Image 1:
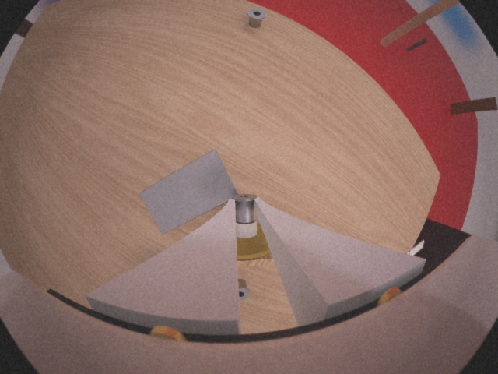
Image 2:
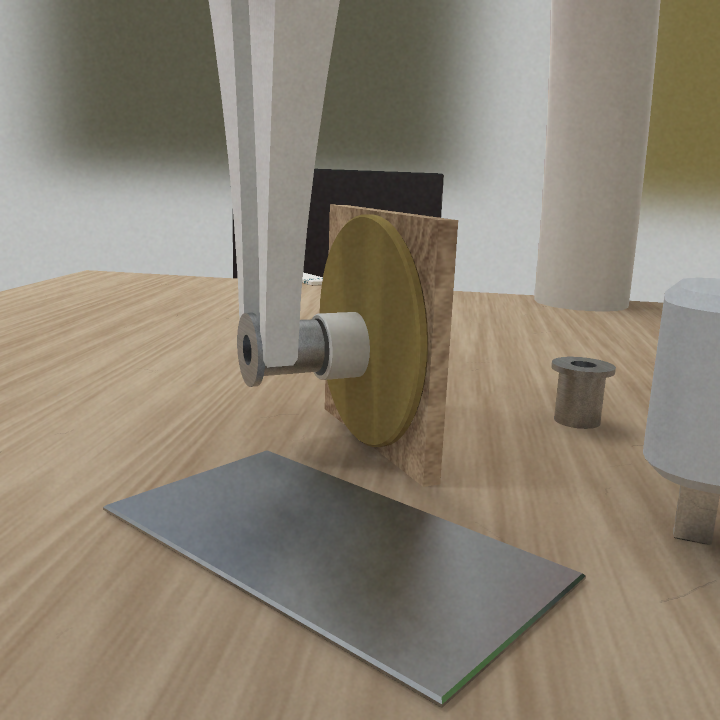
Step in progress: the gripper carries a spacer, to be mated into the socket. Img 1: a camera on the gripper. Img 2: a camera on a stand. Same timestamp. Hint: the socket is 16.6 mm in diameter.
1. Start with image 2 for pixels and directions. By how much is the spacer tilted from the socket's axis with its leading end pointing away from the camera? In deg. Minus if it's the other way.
0
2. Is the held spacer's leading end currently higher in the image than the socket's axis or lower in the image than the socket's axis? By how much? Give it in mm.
higher, 0.5 mm
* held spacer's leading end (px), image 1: (245, 219)
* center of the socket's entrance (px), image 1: (245, 220)
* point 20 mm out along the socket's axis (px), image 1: (244, 197)
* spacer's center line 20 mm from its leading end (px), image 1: (244, 196)
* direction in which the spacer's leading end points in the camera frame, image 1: [0.03, 0.99, 0.14]
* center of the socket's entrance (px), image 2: (318, 347)
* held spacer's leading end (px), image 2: (314, 345)
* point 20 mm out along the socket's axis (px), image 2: (251, 351)
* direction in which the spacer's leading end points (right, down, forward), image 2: [0.91, -0.07, 0.41]
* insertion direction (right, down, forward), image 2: [0.91, -0.07, 0.41]
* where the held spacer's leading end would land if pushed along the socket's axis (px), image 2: (318, 345)
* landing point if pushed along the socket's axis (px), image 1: (245, 220)
